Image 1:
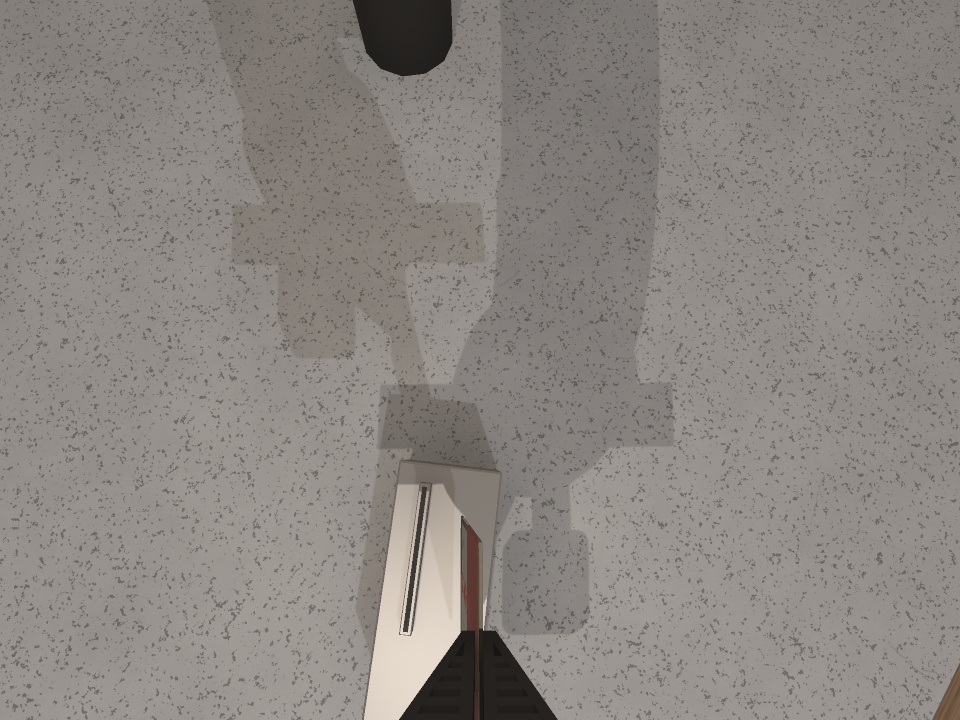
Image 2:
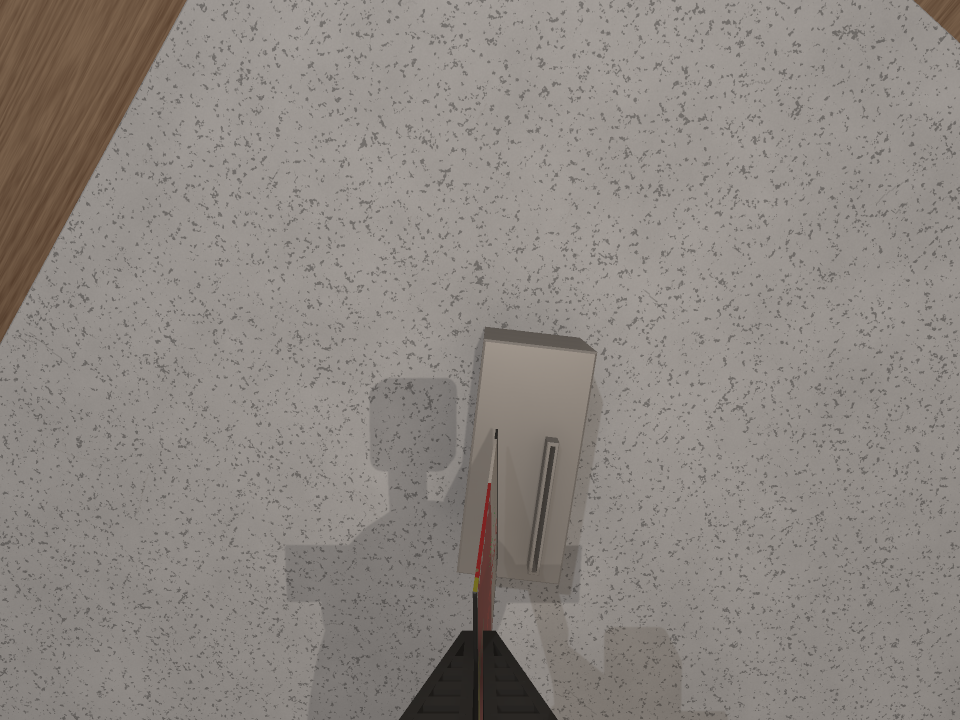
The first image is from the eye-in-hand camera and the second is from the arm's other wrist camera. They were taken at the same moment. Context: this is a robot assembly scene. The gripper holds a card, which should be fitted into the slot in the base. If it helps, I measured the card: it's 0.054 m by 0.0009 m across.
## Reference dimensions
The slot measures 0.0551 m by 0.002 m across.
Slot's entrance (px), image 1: [415, 557]
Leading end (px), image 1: [461, 589]
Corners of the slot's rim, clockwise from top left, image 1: [422, 487], [427, 487], [408, 631], [402, 630]
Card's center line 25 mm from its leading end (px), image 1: [465, 606]
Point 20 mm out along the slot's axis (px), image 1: [409, 568]
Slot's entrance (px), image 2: [543, 511]
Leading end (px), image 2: [496, 494]
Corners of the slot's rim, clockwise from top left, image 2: [550, 446], [555, 447], [536, 572], [531, 571]
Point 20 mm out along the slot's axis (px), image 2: [549, 538]
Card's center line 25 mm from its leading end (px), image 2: [493, 533]
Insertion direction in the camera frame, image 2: [0.02, -0.19, 0.98]
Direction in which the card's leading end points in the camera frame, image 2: [0.08, -0.24, 0.97]
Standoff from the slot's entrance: 7.0 mm
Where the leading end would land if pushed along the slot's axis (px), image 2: [496, 486]
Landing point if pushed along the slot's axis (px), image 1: [461, 584]
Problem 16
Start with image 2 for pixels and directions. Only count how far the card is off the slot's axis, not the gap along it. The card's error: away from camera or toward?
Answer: Toward the camera.
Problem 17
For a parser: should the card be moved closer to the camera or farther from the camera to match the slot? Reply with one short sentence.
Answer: It should be moved farther from the camera.
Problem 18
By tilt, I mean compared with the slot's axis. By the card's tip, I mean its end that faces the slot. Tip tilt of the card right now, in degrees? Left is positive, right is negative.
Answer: -4°
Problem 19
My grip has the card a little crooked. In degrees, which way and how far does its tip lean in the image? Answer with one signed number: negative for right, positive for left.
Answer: -4°
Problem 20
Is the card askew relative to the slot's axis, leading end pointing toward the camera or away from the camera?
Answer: Toward
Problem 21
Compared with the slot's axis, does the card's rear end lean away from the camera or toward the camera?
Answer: Away
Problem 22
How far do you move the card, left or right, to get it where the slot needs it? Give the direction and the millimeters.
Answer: 17.2 mm right
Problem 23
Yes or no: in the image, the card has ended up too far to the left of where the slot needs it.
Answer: Yes
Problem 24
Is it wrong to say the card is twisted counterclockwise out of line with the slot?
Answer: No
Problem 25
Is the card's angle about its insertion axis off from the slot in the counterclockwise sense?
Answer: Yes.
